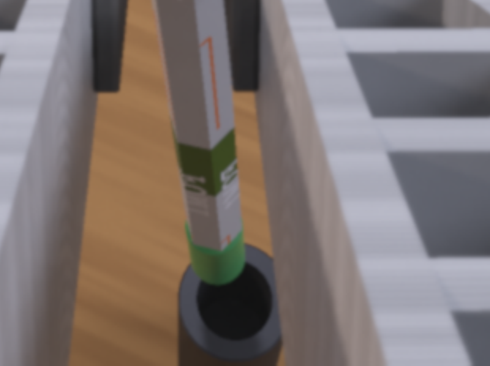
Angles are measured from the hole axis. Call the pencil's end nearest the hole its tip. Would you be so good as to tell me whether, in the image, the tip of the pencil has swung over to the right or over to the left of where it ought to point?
It has swung 5° over to the right.
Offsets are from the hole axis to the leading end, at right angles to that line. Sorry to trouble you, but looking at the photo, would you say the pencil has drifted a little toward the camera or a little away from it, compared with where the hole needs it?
away
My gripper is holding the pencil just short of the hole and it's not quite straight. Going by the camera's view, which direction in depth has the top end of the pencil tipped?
Away from the camera
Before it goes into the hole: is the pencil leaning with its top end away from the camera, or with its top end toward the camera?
away
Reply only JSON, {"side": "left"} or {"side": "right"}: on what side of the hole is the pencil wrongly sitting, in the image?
{"side": "left"}
